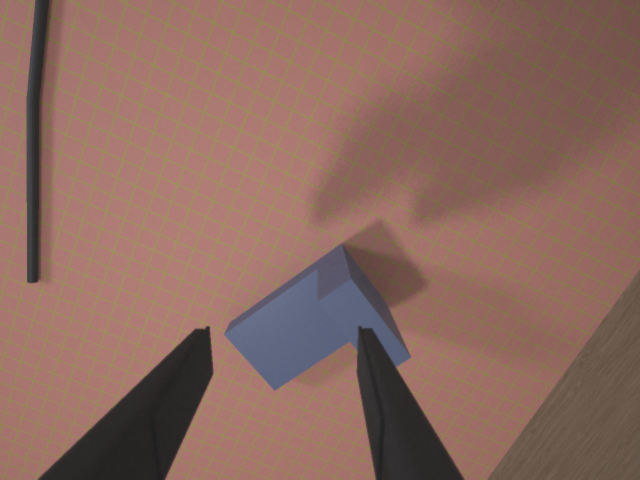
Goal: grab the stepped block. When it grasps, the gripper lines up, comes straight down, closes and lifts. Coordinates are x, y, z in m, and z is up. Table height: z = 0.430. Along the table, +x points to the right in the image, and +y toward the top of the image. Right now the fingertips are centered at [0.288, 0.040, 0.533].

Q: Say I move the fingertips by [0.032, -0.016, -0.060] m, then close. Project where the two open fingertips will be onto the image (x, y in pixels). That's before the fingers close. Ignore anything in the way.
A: [313, 311] and [406, 310]

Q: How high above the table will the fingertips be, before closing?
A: 0.043 m

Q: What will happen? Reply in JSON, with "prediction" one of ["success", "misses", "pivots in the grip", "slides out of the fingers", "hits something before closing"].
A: {"prediction": "success"}

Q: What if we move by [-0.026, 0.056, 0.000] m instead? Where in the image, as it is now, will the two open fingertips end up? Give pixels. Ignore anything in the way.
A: [103, 169] and [270, 170]

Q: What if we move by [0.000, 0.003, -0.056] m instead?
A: [245, 278] and [344, 278]
